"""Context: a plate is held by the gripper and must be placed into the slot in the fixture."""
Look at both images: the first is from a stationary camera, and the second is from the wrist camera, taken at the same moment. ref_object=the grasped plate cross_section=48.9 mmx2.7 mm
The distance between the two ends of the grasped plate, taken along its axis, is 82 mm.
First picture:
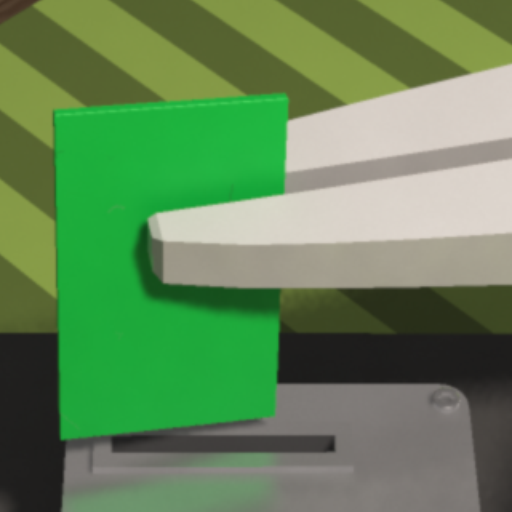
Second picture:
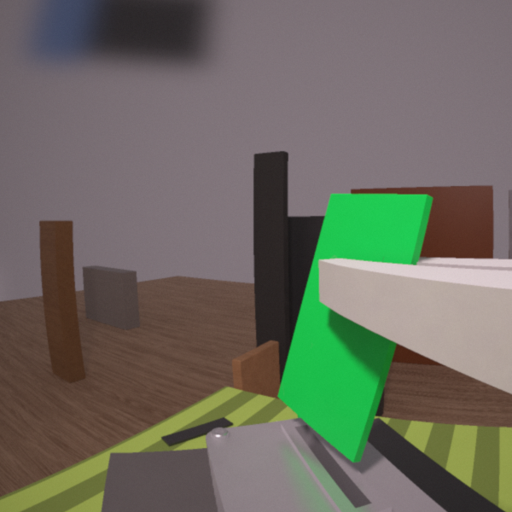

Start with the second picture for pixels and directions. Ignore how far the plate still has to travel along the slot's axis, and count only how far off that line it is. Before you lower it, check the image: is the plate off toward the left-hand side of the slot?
Yes
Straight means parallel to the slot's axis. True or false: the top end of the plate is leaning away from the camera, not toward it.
True
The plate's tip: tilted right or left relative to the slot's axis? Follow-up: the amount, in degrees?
15 degrees left
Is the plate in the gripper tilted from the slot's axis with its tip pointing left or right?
Left
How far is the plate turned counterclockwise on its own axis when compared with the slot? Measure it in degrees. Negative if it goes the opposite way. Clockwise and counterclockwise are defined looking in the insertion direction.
11
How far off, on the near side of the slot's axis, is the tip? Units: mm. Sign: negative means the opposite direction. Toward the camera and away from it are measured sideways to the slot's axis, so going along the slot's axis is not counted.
-11.8
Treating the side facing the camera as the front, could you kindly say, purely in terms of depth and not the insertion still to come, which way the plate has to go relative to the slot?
Toward the front
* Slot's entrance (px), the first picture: (223, 444)
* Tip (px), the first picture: (168, 425)
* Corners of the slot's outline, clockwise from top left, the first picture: (111, 435), (334, 435), (335, 452), (110, 453)
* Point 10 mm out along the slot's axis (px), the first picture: (224, 416)
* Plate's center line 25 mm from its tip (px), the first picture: (169, 332)
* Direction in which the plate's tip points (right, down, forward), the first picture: [-0.05, 0.87, 0.49]
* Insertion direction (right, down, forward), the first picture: [-0.06, 0.70, 0.71]
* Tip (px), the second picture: (313, 426)
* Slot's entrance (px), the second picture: (327, 460)
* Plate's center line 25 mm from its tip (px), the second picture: (331, 360)
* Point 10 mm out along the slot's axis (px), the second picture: (326, 435)
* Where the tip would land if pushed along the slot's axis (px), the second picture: (313, 442)
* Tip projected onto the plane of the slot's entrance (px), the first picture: (168, 443)
